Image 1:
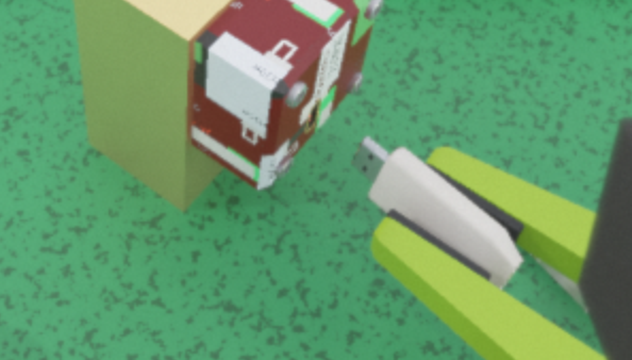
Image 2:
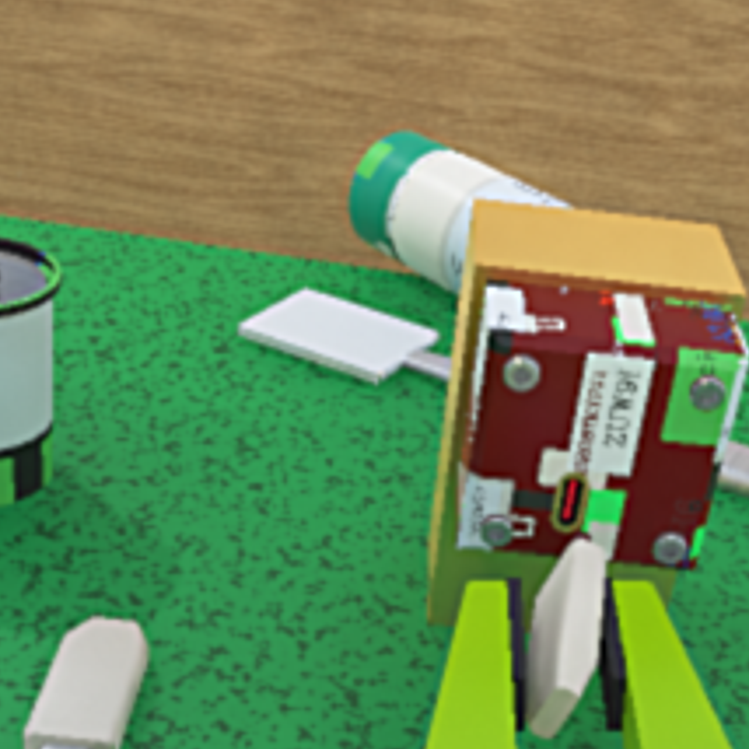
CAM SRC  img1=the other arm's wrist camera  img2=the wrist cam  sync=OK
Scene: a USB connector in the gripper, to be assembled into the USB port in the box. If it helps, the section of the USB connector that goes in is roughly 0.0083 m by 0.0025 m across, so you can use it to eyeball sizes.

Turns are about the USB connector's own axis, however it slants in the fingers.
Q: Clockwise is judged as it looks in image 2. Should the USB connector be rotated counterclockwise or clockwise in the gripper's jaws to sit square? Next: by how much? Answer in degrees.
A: 25 deg counterclockwise
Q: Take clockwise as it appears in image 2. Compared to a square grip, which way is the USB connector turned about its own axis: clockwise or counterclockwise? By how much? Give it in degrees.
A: 25 deg clockwise
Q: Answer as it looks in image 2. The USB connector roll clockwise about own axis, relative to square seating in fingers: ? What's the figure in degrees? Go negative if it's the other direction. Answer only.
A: 25
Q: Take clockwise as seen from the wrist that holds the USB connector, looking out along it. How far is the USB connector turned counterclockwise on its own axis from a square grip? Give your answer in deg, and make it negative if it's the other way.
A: -25
